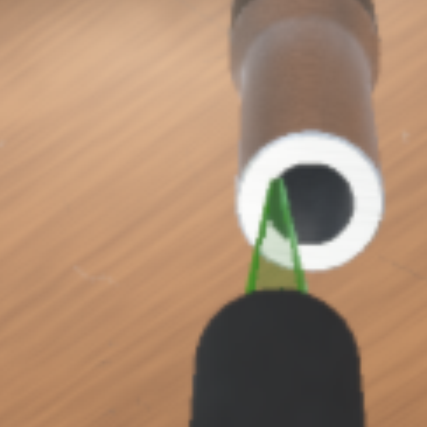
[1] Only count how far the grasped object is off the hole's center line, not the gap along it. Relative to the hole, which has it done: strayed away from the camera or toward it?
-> toward

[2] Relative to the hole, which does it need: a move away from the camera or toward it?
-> away

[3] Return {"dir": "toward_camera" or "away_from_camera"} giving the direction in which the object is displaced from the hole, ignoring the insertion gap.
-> {"dir": "toward_camera"}

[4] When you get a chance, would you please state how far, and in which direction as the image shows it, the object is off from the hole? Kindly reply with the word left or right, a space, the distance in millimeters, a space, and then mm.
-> left 3.3 mm
